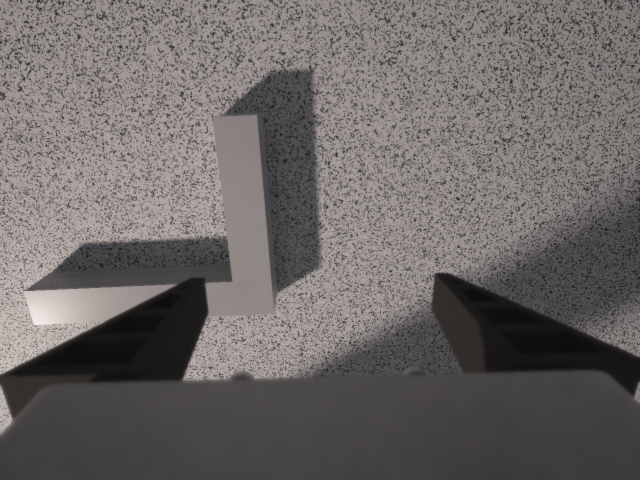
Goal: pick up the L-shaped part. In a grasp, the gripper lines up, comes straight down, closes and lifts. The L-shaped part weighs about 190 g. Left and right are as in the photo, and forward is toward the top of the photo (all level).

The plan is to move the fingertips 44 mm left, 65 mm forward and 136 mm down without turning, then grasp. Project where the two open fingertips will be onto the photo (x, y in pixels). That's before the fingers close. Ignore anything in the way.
[175, 95] and [306, 94]

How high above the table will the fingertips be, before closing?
14 mm

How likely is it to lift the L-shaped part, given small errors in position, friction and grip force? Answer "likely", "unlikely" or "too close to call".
unlikely

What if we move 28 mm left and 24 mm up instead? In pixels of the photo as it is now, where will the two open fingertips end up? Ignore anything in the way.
[90, 334] and [361, 328]

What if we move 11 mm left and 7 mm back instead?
[178, 312] and [401, 307]

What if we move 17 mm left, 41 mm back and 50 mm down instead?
[203, 321] and [361, 318]

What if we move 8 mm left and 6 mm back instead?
[185, 311] and [408, 306]
